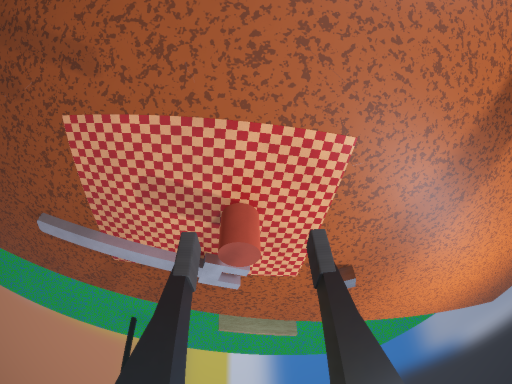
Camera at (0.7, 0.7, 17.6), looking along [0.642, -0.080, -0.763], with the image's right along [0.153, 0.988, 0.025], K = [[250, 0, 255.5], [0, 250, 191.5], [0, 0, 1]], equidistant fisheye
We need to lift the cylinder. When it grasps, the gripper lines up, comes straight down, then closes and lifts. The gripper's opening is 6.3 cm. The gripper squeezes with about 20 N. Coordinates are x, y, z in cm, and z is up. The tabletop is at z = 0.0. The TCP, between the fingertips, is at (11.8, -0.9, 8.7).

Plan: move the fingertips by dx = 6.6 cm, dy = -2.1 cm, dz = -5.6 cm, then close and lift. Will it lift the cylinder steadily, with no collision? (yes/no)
yes

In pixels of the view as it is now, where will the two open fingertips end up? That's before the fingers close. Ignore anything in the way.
(207, 239) and (275, 238)

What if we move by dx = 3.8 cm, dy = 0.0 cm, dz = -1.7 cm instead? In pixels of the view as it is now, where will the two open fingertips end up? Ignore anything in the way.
(218, 254) and (303, 252)

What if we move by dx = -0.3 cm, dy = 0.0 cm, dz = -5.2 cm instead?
(208, 181) and (295, 180)

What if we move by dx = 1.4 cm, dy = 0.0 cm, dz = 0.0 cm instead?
(206, 255) and (307, 252)

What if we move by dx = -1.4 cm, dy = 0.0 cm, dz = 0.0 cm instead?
(191, 225) and (307, 222)

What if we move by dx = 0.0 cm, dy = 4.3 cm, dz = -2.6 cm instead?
(270, 201) and (362, 199)

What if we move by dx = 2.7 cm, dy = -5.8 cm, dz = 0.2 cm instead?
(137, 271) and (221, 275)

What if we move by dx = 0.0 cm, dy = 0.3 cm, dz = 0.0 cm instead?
(204, 240) and (313, 237)

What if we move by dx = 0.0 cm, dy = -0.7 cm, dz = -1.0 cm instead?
(190, 229) and (293, 227)
